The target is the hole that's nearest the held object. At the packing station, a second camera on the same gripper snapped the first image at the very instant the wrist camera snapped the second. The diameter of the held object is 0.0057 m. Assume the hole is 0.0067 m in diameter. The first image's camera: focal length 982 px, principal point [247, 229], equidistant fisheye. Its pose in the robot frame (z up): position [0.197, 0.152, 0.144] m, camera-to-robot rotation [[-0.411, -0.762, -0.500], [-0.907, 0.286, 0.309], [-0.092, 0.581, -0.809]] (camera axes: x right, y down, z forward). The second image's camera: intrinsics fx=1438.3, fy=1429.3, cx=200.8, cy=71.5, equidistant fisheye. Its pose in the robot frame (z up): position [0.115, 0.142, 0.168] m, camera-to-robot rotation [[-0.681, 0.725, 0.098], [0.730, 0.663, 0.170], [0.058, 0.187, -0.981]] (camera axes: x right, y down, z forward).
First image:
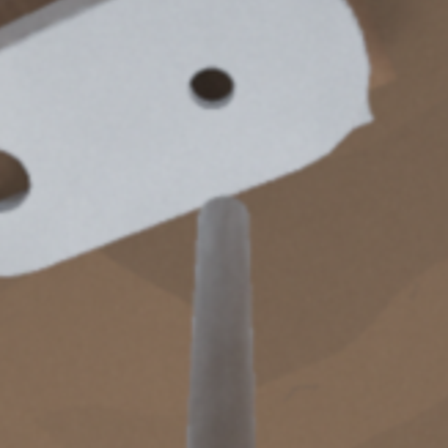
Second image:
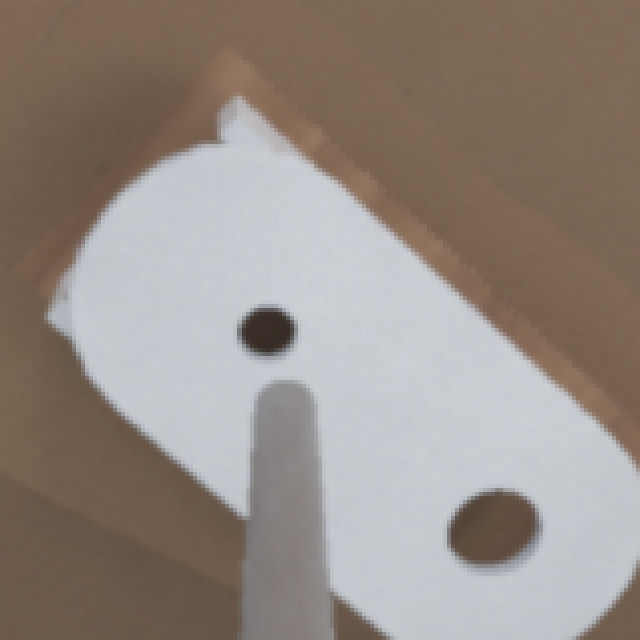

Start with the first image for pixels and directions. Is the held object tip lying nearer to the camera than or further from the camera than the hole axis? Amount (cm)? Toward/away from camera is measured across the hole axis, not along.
Further, 0.1 cm
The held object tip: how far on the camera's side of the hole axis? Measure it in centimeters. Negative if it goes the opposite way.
-0.1
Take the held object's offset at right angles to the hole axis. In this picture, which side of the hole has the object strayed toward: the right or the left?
It has strayed toward the right.
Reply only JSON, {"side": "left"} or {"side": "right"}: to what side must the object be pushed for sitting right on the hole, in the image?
{"side": "left"}
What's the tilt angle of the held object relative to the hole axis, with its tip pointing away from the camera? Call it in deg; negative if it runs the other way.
1.9
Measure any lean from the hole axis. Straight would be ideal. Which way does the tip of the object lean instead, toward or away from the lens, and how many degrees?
Away from the lens, 1.9°
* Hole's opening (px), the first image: [211, 88]
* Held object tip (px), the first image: [223, 217]
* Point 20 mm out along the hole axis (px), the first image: [206, 157]
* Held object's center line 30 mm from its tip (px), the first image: [221, 390]
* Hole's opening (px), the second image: [267, 334]
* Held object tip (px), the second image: [285, 409]
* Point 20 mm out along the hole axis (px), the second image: [273, 396]
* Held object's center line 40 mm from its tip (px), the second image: [286, 628]
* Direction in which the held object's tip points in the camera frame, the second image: [0.05, -0.12, 0.99]
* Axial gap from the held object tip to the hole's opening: 3.1 cm
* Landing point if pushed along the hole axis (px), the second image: [273, 310]
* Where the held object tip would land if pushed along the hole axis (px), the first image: [228, 99]
